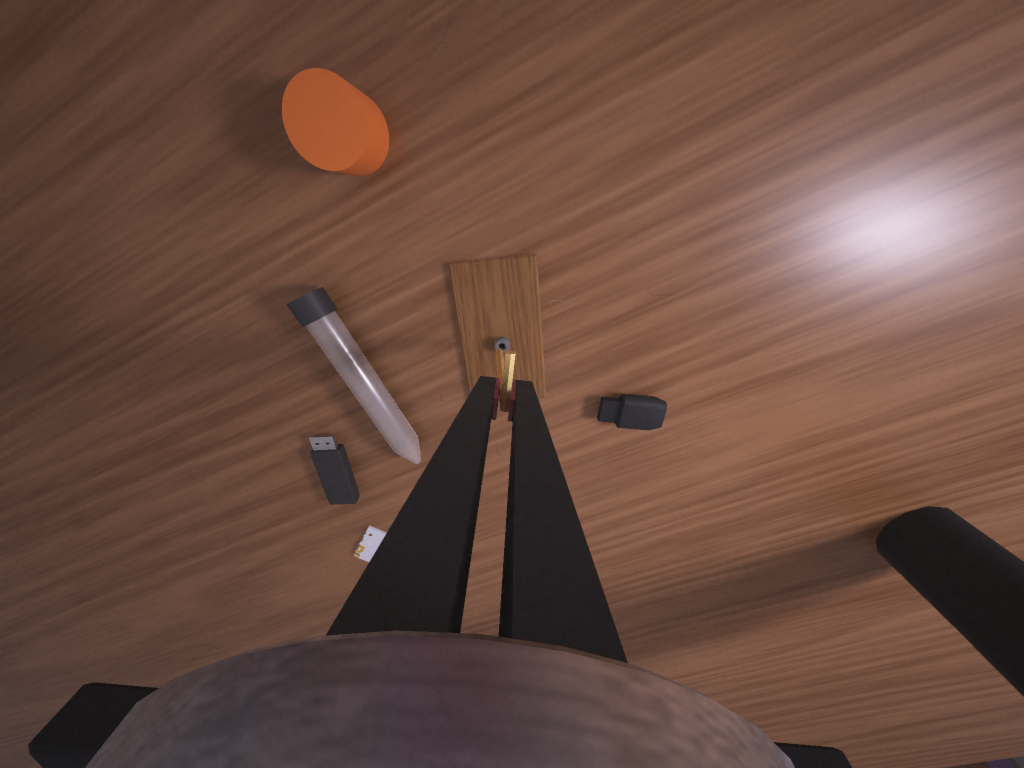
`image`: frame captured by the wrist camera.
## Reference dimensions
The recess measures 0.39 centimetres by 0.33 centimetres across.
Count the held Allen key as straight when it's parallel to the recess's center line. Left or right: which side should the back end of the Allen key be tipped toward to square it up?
Left
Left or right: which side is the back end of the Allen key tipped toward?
Right
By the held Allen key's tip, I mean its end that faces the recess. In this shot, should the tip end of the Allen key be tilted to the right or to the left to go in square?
It should be tilted to the right.
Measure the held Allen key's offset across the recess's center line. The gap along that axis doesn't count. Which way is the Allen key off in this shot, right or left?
It's off to the left.
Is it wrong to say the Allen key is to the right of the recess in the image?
Yes
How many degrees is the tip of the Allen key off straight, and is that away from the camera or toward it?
2°, away from the camera
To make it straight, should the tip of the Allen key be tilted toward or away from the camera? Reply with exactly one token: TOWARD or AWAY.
TOWARD
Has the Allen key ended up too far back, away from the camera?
No
